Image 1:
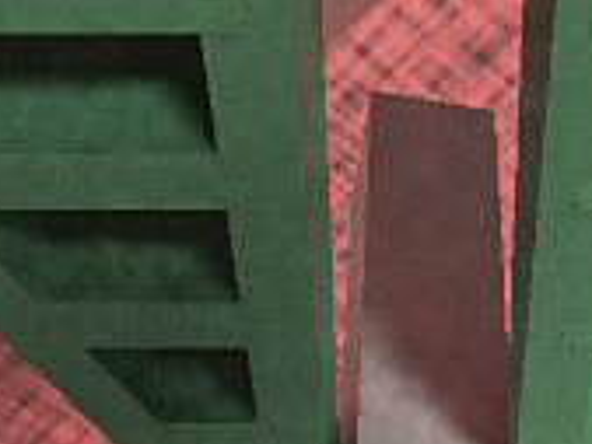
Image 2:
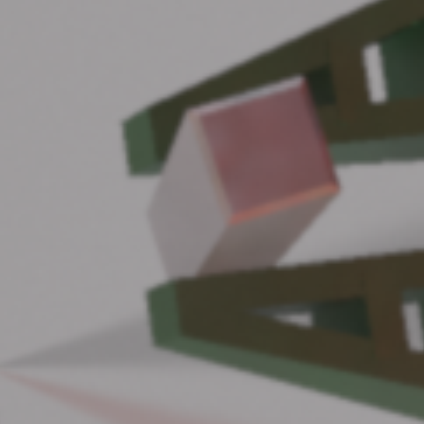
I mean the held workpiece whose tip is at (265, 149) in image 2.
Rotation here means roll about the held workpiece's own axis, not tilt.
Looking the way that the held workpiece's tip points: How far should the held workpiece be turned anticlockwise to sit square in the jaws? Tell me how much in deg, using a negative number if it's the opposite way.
10.2
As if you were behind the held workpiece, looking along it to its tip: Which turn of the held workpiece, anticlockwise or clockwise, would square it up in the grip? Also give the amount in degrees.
10.2 degrees anticlockwise
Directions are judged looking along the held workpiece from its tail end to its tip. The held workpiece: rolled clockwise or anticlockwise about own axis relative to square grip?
Clockwise
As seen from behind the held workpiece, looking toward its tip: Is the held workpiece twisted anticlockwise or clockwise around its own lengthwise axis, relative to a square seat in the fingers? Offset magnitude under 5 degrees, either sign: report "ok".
Clockwise
